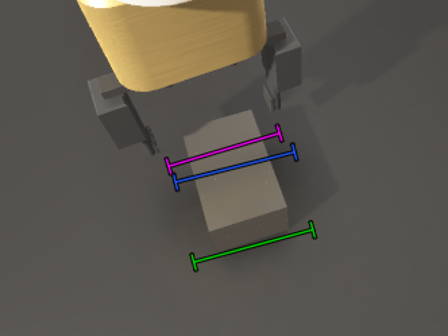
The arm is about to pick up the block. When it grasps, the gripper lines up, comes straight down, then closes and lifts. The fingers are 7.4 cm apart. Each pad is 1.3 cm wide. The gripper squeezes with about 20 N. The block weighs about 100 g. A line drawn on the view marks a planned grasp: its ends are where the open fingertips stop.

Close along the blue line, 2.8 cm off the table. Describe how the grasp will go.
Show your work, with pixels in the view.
Open fingertips: (175, 182) and (294, 152)
Way in: clear.
The fingers overlap it by 0.5 cm from their tips.
Width at the pads: 4.5 cm
Once gripped, the pads press on it head-on.
Weight: about 100 g
Center of mass: (235, 179), 0.2 cm horizontally from the middle of where it's gripped
The pads can hold that.
Answer: It's held firmly, and lifts cleanly.
